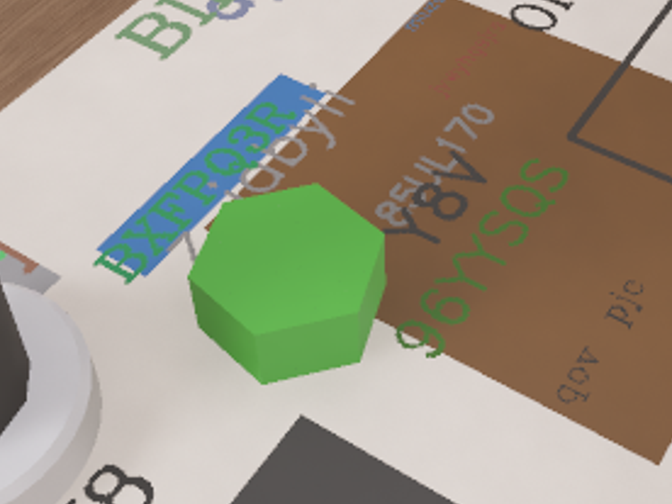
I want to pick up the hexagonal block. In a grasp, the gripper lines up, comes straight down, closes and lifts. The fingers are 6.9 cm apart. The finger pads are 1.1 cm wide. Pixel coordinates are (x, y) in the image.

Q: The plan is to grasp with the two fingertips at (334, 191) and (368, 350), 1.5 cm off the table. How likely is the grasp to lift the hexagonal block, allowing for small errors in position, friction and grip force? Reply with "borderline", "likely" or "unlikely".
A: borderline
